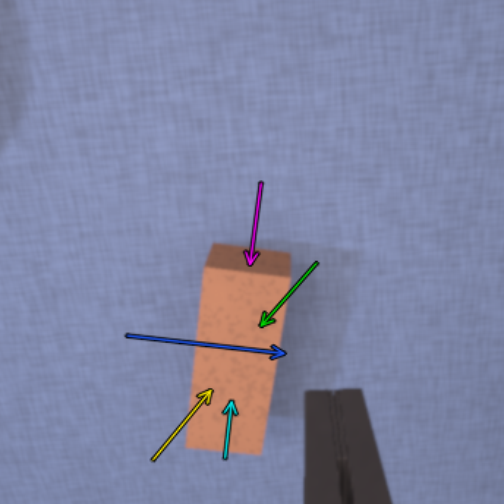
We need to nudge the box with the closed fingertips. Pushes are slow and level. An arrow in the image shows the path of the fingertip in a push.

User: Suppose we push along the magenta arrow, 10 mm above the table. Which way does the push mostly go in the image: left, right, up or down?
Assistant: down

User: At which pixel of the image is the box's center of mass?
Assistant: (237, 350)

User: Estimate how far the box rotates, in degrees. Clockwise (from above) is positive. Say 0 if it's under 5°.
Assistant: 0
